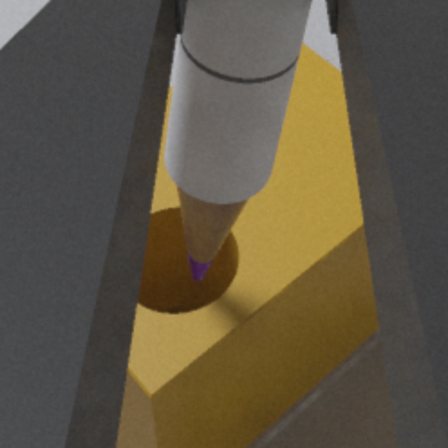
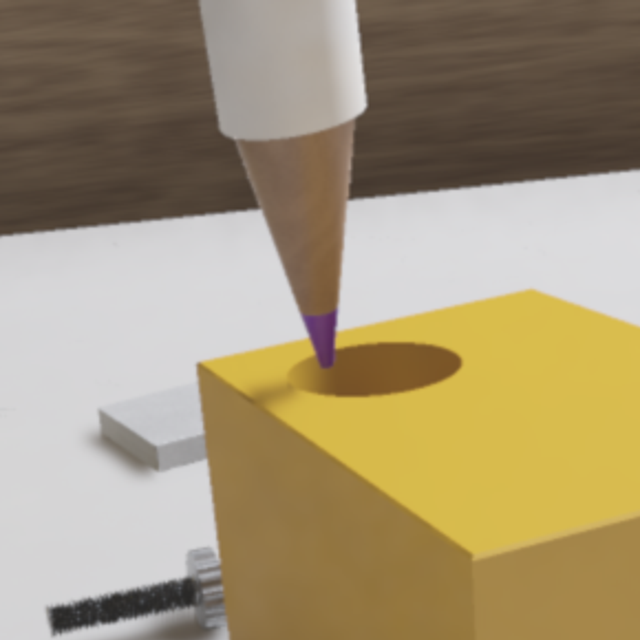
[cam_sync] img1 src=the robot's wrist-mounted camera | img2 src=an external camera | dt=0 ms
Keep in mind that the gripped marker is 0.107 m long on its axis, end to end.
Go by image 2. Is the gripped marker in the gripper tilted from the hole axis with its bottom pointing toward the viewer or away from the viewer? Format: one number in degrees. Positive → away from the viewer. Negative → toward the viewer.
8

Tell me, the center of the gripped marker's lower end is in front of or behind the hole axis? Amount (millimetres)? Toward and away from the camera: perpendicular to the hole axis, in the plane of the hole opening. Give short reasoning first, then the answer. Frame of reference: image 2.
Image 2: bottom at (326, 365), hole at (373, 368)
Image 1: bottom at (197, 276), hole at (177, 257)
Let g be the gap along the axis, d the offset away from image 2's camera, and s the offset to the right in image 2
s ≈ -6.5 mm
In image 2 it looks 0.9 mm out along the axis: 0.95 g + 0.3 d + 0.01 s = 0.9
In image 1 it looks 3.5 mm across the axis (right is positive): -0.98 d - 0.17 s = 3.5
Solving: g = 1.8 mm, d = -2.4 mm
Answer: in front, 2.4 mm

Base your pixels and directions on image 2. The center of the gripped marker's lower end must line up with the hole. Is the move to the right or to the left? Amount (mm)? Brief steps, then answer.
Bottom at (326, 365), hole at (373, 368)
Gap along the axis ≈ 1.8 mm
Pushed straight in, it lands at (327, 377)
Its miss has a component of 46.6 px to the left
Scale that way ≈ 7.14 px/mm
Offset = 46.6 / 7.14 = 6.5 mm
Answer: right, 6.5 mm

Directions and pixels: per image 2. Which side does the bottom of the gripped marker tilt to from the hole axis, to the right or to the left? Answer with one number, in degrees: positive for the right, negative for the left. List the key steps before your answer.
Bottom at (326, 365)
30 mm back along its center line: (298, 157)
If it were straight, that would be at (308, 148)
The difference has a component of 10.6 px to the left
At about 7.69 px/mm, that's 10.6 / 7.69 = 1.4 mm
Its tail end leans asin(1.4 / 30) = 3° that way, so its bottom points to the right
Answer: 3
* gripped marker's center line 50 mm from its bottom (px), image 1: (229, 101)
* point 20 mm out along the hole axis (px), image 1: (172, 194)
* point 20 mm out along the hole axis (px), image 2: (363, 228)
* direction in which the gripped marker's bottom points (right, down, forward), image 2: [0.19, 0.84, 0.51]
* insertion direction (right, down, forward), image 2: [0.13, 0.91, 0.40]
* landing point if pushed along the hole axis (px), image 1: (197, 282)
